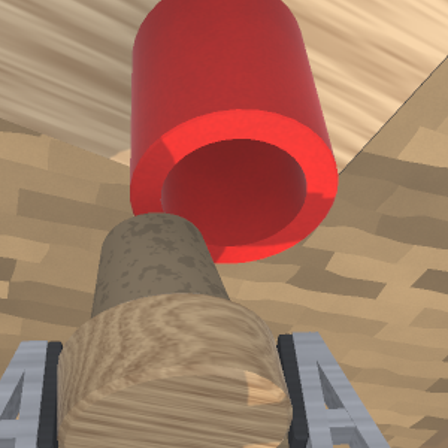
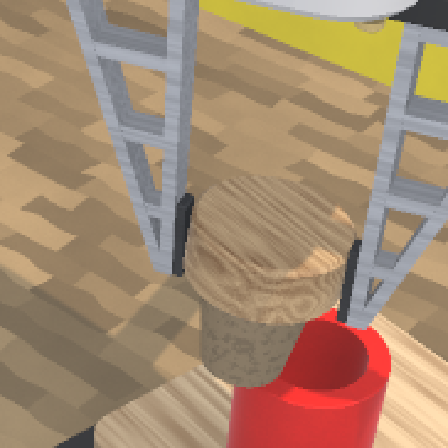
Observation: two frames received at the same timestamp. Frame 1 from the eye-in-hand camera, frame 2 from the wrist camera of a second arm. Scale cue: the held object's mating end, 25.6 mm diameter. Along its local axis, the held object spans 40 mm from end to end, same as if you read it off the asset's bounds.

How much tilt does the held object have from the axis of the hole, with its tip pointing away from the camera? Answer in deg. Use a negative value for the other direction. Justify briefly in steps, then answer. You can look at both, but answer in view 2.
Tip at x=241, y=358
30 mm back along its center line: x=266, y=258
If it were straight, that would be at x=253, y=258
The difference has a component of 1.7 px further from the camera
At about 2.8 px/mm, that's 1.7 / 2.8 = 0.6 mm
Its rear end leans asin(0.6 / 30) = 1° that way, so its tip points nearer to the camera
So: -1
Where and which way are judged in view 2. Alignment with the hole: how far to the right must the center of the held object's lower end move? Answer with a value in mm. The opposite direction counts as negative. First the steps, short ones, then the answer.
Tip at x=241, y=358, hole at x=314, y=353
Gap along the axis ≈ 2.1 mm
Pushed straight in, it lands at x=240, y=365
Its miss has a component of 71.4 px to the left
Scale that way ≈ 4.19 px/mm
Offset = 71.4 / 4.19 = 17.0 mm
So: +17.0
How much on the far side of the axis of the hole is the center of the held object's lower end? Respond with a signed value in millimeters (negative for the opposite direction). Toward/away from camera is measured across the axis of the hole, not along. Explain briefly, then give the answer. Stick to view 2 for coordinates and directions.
View 2: tip at x=241, y=358, hole at x=314, y=353
View 1: tip at x=153, y=251, hole at x=233, y=196
Let g be the gap along the axis, d the offset away from view 2's camera, and s the offset to the right in view 2
s ≈ -17.1 mm
In view 2 it looks -4.1 mm out along the axis: 0.75 g + 0.66 d + 0.03 s = -4.1
In view 1 it looks 8.2 mm out along the axis: 0.69 g - 0.72 d - 0.06 s = 8.2
Solving: g = 2.2 mm, d = -7.9 mm
So: -7.9
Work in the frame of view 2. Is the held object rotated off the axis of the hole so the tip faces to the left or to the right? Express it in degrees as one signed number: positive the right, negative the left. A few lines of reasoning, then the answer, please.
Tip at x=241, y=358
30 mm back along its center line: x=266, y=258
If it were straight, that would be at x=253, y=258
The difference has a component of 12.5 px to the right
At about 4.57 px/mm, that's 12.5 / 4.57 = 2.7 mm
Its rear end leans asin(2.7 / 30) = 5° that way, so its tip points to the left
So: -5
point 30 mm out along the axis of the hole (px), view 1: x=250, y=333
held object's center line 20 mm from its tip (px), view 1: x=163, y=334
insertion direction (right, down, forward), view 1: [-0.03, -0.77, 0.64]
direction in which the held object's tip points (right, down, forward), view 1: [-0.12, -0.74, 0.66]
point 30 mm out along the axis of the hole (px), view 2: x=332, y=254
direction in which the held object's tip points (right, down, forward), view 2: [-0.12, 0.69, 0.71]
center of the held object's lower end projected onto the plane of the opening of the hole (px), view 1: x=152, y=243
